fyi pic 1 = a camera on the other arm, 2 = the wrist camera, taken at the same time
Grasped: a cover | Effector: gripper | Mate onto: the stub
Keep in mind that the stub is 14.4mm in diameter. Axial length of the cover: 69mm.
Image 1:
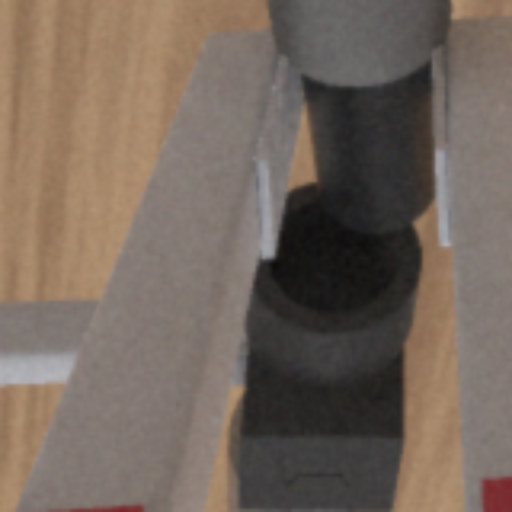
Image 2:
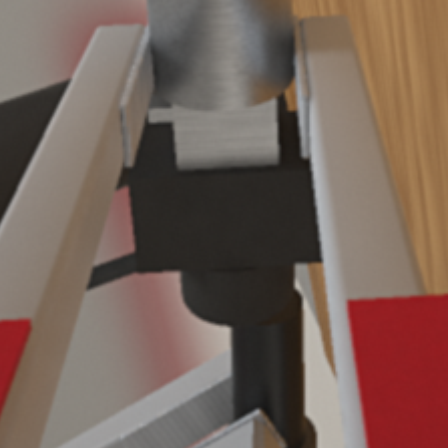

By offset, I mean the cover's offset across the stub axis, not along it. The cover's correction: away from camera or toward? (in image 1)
Away from the camera.
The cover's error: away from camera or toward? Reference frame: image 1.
Toward the camera.
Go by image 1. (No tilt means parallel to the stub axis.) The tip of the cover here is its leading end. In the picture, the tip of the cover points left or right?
right
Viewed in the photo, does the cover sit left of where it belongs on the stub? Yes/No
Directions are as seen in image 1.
Yes
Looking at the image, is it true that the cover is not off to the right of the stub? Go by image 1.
Yes
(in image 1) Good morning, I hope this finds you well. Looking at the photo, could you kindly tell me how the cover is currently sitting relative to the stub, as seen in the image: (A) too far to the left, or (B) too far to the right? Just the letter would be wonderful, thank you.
A
